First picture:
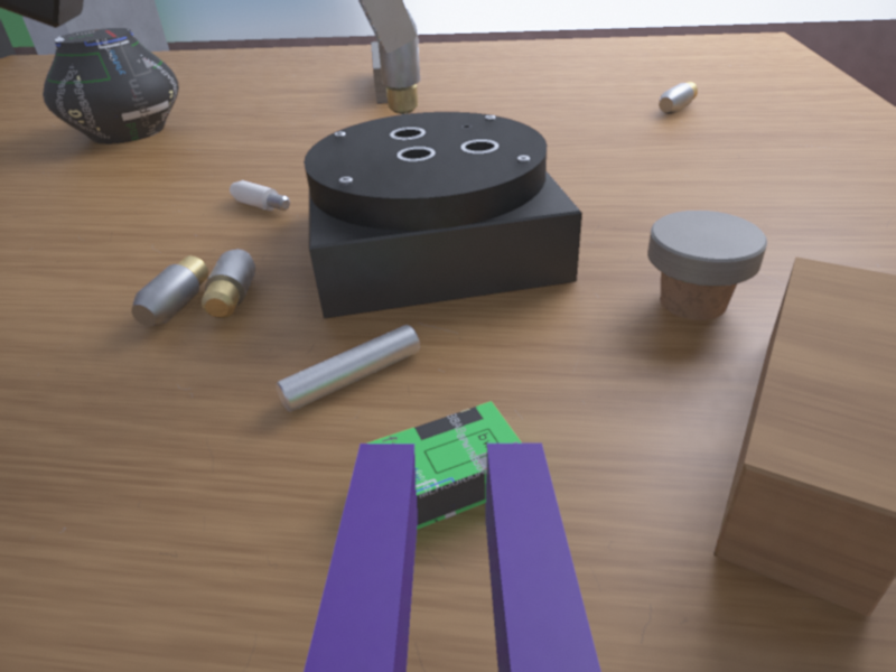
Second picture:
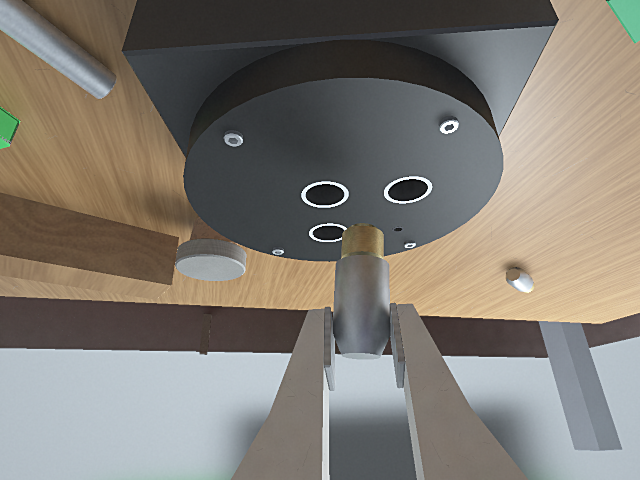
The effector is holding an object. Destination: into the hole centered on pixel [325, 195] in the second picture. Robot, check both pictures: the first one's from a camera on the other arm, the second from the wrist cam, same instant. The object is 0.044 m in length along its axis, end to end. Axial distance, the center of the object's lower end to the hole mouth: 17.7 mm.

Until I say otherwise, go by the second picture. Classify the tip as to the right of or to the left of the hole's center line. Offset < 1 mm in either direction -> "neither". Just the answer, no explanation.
right
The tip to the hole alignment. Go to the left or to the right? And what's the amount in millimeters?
13 mm left
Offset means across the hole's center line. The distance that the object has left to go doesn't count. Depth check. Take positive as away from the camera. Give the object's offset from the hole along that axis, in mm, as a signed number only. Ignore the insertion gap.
-3
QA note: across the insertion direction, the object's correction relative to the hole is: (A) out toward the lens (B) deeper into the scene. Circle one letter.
B
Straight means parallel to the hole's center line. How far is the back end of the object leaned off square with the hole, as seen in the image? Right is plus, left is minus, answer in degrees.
-4.9°
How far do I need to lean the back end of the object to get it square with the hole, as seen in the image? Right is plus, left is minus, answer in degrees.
4.9°
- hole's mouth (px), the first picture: (416, 153)
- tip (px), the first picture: (403, 110)
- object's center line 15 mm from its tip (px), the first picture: (400, 78)
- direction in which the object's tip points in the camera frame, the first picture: [0.03, 0.75, 0.66]
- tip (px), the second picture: (362, 229)
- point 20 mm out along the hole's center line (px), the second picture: (326, 241)
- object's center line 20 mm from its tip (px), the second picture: (361, 282)
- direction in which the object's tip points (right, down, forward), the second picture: [0.06, -0.90, 0.43]
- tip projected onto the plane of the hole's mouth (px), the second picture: (359, 189)
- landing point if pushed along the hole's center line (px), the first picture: (406, 145)
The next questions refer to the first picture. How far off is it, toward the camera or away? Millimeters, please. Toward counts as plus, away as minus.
-13 mm
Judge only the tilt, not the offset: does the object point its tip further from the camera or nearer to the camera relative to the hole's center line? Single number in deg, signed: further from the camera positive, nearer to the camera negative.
4.8
